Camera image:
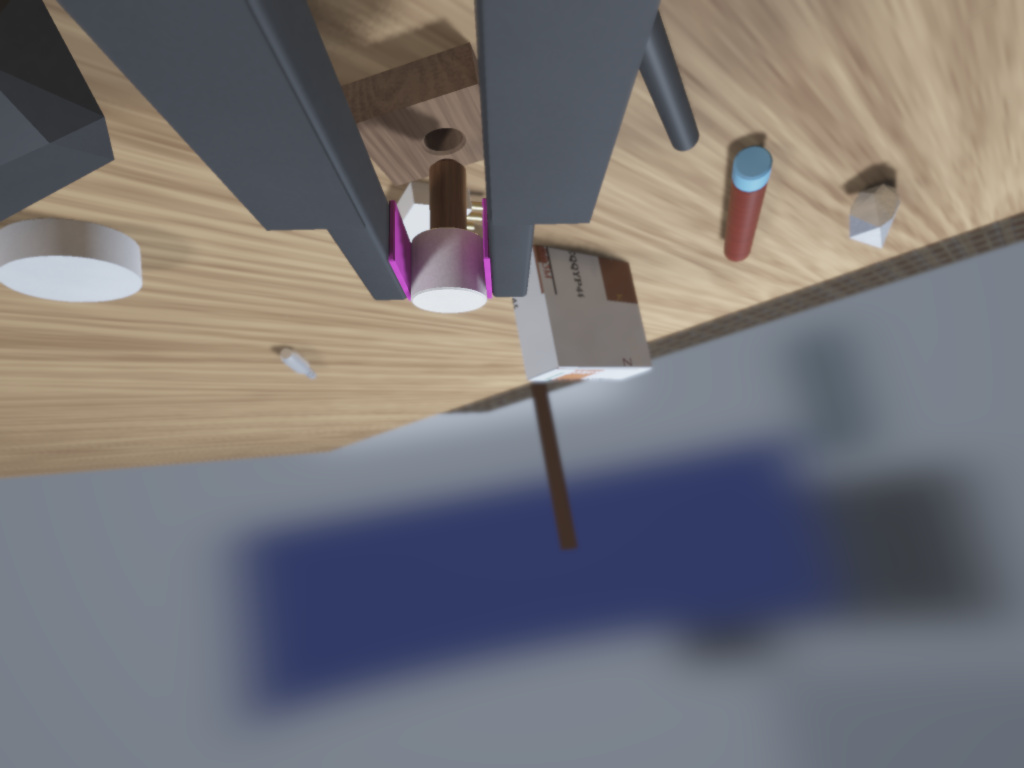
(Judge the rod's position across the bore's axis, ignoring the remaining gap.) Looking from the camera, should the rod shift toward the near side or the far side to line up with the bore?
Far side
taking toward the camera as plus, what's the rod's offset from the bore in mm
+1.0 mm
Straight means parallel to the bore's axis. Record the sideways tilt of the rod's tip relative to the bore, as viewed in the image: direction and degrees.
Right, 8.3°
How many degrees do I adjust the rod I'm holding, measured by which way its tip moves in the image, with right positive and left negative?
-8.3°
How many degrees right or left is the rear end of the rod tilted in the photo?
8.3° left.
